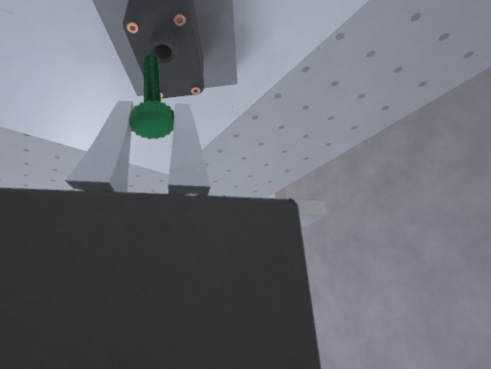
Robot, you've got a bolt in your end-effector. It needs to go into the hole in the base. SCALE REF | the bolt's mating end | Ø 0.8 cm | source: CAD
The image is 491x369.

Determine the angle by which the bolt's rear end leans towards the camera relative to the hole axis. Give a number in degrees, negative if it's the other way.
1.4
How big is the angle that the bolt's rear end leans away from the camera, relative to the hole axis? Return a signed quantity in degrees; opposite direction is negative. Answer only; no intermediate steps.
-1.4
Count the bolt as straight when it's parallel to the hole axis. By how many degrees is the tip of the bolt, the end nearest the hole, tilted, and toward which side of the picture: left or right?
6.0° to the left
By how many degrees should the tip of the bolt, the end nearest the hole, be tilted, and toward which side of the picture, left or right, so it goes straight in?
6.0° to the right
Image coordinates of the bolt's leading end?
[151, 59]
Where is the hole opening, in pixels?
[162, 53]
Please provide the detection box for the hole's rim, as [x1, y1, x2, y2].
[154, 46, 171, 60]
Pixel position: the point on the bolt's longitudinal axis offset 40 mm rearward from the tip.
[152, 119]
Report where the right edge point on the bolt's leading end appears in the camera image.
[158, 60]
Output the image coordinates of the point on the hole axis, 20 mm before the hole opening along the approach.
[160, 80]
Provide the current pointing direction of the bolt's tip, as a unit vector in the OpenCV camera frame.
[-0.10, -0.82, 0.56]
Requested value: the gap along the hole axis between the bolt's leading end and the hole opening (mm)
4.8 mm
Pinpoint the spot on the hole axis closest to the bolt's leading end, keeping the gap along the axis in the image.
[162, 59]
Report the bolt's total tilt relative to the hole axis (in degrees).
6.1 degrees
